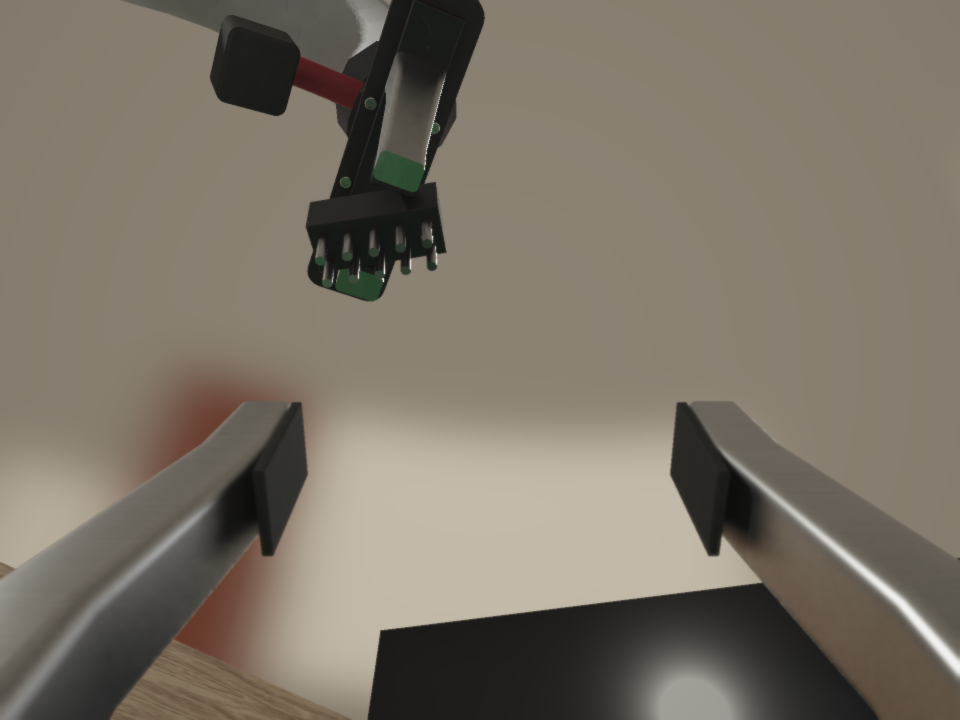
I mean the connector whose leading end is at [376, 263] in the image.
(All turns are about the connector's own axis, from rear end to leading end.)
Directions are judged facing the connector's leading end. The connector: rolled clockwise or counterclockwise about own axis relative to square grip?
Counterclockwise
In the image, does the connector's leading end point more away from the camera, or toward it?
Toward
